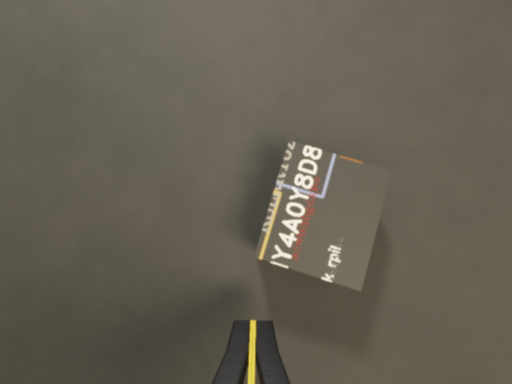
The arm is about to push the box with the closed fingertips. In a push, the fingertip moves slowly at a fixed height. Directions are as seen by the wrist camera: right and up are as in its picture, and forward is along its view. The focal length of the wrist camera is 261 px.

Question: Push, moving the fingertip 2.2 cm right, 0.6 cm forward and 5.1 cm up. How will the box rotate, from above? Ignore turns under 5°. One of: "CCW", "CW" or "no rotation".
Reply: CW
